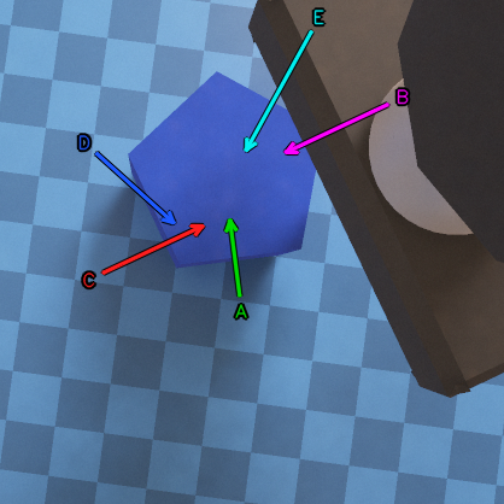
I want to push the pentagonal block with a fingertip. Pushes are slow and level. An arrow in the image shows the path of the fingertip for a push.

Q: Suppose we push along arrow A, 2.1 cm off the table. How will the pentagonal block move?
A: It slides along with almost no turn.
